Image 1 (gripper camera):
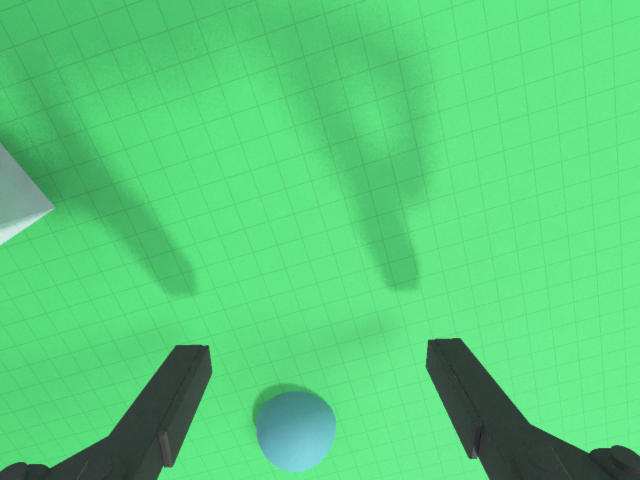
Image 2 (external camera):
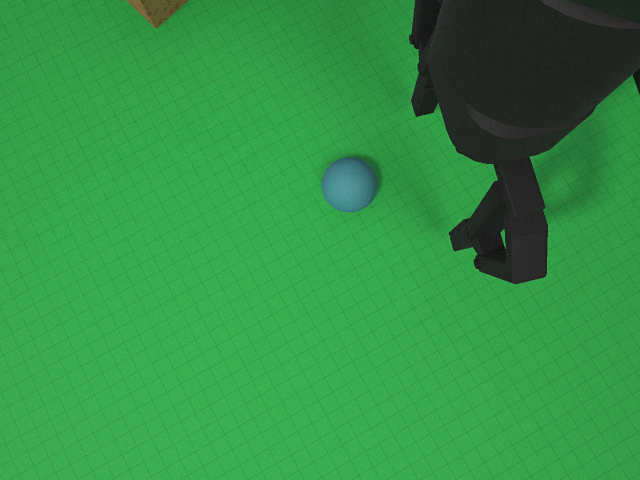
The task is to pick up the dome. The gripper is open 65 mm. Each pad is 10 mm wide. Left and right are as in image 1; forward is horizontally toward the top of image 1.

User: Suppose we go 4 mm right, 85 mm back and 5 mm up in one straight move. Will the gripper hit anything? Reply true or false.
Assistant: false
